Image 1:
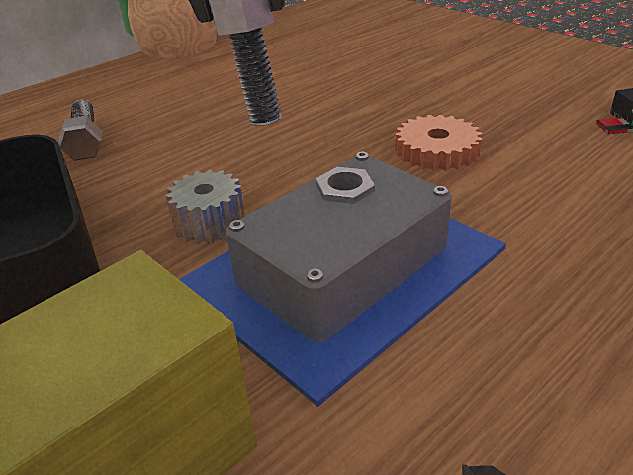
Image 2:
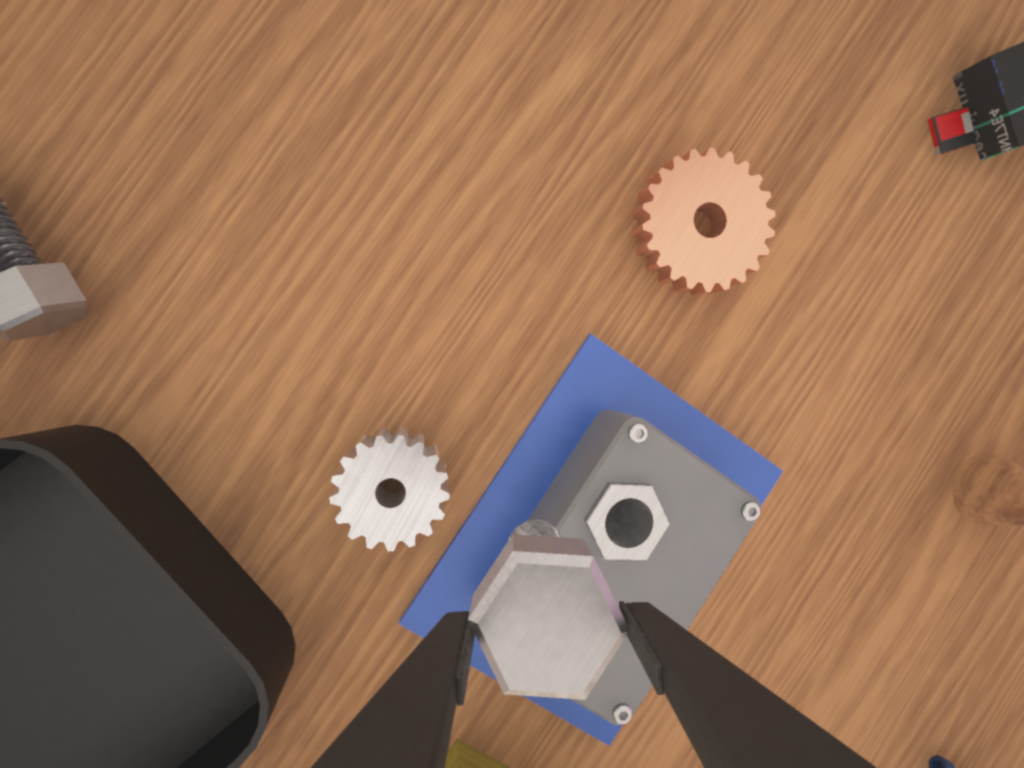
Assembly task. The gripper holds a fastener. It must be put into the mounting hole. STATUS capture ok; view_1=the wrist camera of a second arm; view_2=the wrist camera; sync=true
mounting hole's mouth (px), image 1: (345, 181)
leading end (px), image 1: (266, 120)
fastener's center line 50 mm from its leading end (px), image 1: (241, 11)
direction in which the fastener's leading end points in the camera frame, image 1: [0.17, 0.85, 0.50]
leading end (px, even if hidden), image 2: (535, 547)
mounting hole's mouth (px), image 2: (629, 523)
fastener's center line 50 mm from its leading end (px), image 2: (546, 610)
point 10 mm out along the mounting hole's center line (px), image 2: (640, 532)
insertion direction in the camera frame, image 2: [-0.15, -0.04, 0.99]
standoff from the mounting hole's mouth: 29.1 mm
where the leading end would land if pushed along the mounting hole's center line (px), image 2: (518, 518)
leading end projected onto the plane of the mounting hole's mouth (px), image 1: (272, 172)
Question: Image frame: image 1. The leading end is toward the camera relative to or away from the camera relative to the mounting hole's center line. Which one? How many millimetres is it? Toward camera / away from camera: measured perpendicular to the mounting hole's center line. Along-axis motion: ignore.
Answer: away, 12.9 mm
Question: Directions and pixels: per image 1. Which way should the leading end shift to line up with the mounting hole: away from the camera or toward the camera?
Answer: toward
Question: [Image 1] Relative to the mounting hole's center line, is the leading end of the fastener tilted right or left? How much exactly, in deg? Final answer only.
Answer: right, 7°
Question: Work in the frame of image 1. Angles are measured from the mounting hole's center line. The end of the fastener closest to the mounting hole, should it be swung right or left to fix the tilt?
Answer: It should be swung left.
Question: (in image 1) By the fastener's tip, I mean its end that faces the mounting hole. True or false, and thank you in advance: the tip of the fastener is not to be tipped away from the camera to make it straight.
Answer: False
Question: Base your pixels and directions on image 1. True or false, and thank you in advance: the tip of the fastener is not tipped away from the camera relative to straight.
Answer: True
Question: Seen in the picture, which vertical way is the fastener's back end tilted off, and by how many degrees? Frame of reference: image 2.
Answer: Up, 5°
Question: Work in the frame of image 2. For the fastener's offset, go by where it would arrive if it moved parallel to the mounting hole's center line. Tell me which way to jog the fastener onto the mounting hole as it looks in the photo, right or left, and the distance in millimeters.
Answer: Right, 38.4 millimeters
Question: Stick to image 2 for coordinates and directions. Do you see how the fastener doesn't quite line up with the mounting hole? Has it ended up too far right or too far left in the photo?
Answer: It's ended up too far left.
